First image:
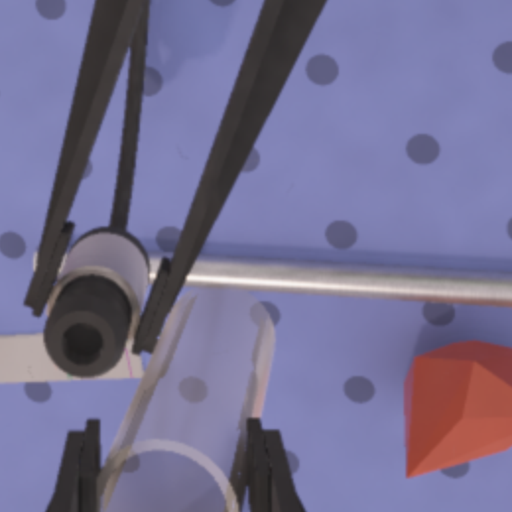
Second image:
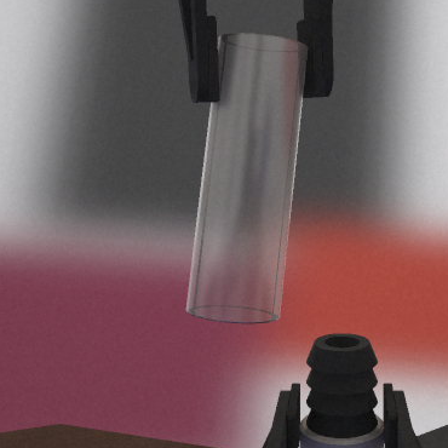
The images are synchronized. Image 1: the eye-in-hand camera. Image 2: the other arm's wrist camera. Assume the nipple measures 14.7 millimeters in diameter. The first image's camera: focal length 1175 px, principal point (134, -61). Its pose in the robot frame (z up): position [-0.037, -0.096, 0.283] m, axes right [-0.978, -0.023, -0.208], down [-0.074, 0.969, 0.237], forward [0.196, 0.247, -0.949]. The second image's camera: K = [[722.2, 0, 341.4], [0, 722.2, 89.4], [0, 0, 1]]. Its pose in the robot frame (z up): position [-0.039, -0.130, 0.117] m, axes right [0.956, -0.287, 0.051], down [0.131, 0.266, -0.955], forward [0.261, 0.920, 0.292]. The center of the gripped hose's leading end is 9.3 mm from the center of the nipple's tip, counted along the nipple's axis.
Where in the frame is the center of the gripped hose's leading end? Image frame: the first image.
(220, 335)
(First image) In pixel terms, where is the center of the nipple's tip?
(82, 344)
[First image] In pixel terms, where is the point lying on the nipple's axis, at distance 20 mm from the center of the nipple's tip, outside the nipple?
(67, 388)
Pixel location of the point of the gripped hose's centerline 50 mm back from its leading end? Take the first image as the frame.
(168, 501)
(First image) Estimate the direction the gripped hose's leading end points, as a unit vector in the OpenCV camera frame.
[0.20, -0.07, 0.98]
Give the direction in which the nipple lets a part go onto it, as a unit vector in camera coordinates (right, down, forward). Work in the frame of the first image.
[0.07, 0.00, 1.00]
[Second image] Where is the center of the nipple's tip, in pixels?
(342, 341)
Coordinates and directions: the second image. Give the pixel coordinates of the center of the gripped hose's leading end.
(233, 314)
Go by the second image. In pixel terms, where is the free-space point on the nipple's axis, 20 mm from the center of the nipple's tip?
(342, 244)
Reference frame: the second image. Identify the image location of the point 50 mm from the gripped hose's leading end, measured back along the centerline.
(262, 54)
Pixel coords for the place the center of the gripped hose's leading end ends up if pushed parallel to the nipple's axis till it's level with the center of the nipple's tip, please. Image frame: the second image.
(233, 364)
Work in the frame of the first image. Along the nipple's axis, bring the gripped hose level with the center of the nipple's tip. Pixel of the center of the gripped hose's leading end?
(220, 316)
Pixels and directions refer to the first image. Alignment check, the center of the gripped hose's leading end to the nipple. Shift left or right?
left
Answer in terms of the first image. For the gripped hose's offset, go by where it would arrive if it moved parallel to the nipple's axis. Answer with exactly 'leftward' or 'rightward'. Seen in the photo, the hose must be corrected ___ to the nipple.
leftward
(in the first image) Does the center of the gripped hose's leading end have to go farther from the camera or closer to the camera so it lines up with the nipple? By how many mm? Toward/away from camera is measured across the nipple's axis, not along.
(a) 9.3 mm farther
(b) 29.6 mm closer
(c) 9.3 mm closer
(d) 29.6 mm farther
a
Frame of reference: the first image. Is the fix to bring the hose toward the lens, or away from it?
Away from the lens, 9.3 mm.
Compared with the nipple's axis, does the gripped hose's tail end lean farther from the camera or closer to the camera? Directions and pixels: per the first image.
farther
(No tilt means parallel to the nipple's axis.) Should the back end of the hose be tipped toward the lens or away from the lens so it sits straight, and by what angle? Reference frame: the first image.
Toward the lens, 5°
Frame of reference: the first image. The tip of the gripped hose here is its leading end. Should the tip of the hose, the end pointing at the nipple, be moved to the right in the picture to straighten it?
No
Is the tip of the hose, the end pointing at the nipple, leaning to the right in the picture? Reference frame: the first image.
Yes
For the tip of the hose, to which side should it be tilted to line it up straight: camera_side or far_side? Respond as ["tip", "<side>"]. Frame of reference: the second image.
["tip", "far_side"]
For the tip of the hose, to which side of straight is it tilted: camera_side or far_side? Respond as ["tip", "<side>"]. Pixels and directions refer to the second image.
["tip", "camera_side"]
